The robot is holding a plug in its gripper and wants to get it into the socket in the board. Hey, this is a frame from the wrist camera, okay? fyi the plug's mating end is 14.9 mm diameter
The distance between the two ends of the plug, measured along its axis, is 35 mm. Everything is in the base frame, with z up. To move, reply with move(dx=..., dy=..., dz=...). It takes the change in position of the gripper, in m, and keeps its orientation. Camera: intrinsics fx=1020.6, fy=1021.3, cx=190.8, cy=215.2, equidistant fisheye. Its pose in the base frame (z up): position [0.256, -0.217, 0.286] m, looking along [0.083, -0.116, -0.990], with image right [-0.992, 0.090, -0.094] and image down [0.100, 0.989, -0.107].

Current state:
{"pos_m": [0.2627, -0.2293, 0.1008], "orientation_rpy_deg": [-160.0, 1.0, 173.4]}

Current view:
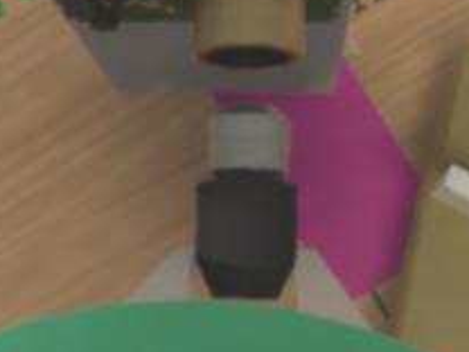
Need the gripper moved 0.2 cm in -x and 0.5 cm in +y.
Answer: move(dx=-0.0020, dy=0.0050, dz=0.0000)
